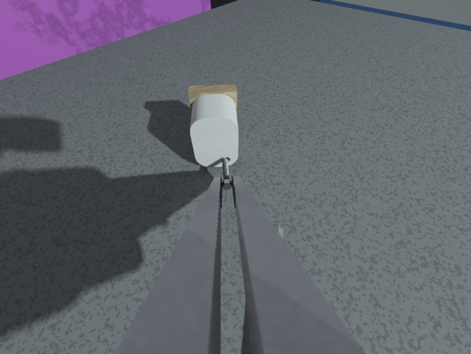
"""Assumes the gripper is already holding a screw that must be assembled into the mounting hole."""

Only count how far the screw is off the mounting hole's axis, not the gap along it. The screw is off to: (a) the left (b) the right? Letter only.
a

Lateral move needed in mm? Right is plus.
2.1 mm

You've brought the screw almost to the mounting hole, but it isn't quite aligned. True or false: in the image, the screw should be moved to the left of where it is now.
False

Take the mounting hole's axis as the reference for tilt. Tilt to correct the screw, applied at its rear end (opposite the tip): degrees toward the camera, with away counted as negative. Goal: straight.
-9°

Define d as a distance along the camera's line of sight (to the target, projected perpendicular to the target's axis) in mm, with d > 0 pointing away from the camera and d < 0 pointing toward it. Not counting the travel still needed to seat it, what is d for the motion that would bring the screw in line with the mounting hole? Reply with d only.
1.7
